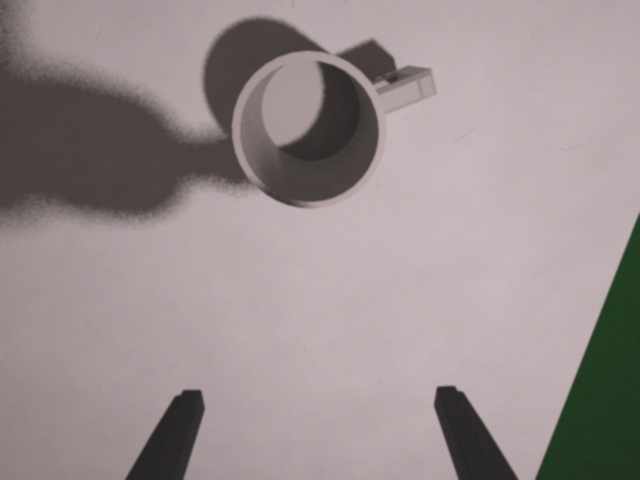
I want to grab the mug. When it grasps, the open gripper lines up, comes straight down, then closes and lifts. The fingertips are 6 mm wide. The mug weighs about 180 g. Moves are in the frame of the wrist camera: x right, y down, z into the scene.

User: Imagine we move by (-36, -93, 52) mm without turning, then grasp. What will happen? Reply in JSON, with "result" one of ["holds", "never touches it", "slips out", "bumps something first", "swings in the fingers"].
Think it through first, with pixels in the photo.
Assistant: Open fingertips: (158, 142) and (319, 141)
Their height above the table: 90 mm
Way in: clear.
Between the pads: nothing. They close 5 mm short of it.
Answer: {"result": "never touches it"}

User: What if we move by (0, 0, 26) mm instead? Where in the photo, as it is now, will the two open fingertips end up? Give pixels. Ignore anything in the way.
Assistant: (224, 370) and (414, 368)

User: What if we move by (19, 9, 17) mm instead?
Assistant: (272, 405) and (473, 402)
